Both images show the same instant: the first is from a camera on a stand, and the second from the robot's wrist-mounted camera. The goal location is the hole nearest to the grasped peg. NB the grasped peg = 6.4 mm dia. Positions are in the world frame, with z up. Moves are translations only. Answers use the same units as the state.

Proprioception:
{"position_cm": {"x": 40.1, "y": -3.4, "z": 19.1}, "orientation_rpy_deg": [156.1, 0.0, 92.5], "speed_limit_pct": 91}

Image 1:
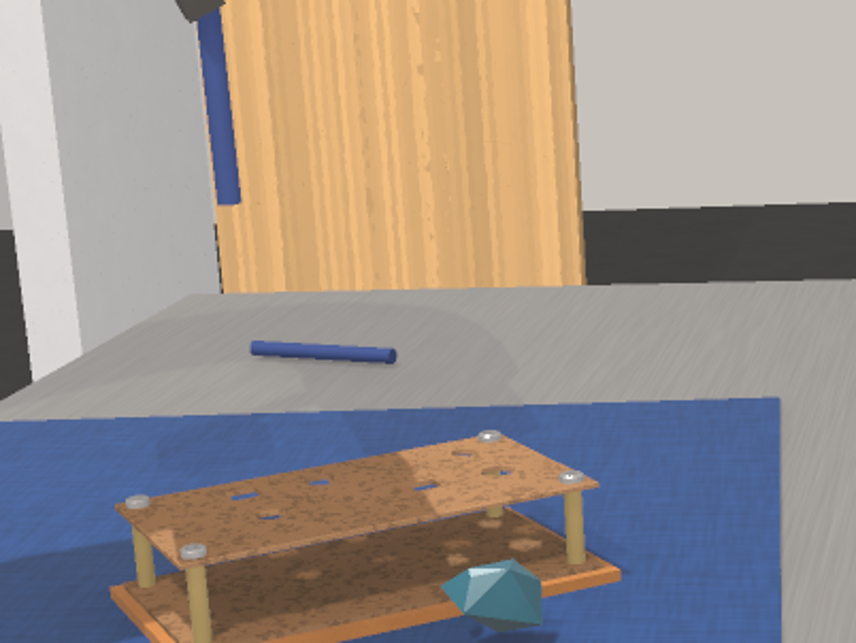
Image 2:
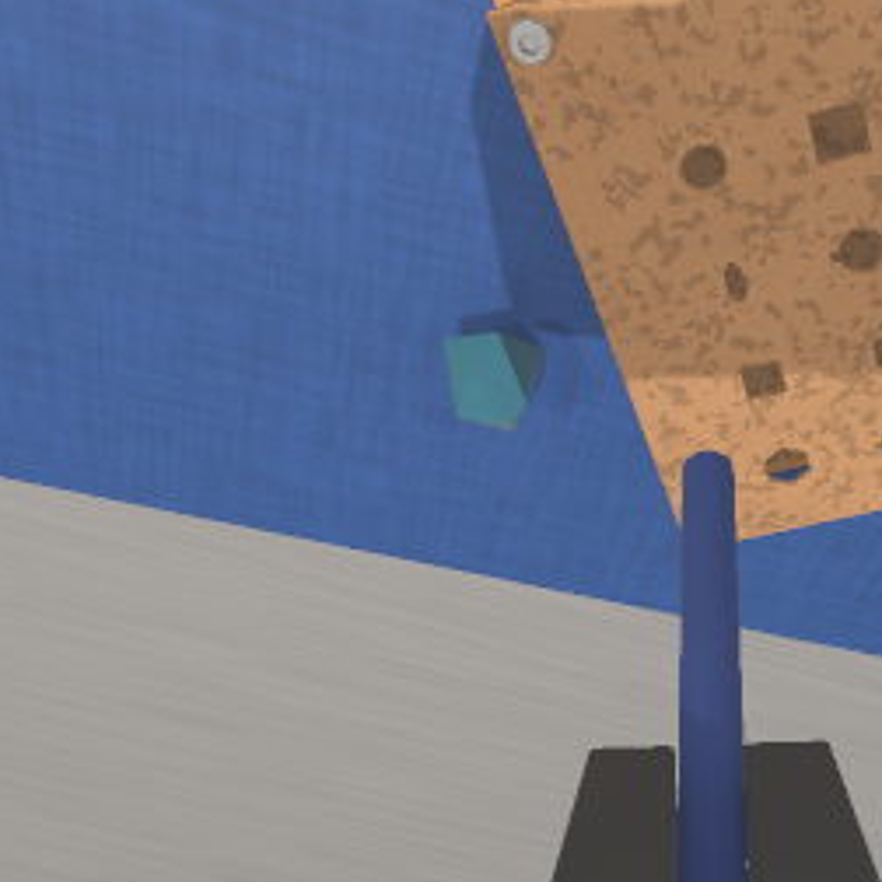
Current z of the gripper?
19.1
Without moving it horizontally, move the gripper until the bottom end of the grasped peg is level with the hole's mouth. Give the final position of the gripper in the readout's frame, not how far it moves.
{"x": 40.1, "y": -3.4, "z": 10.5}
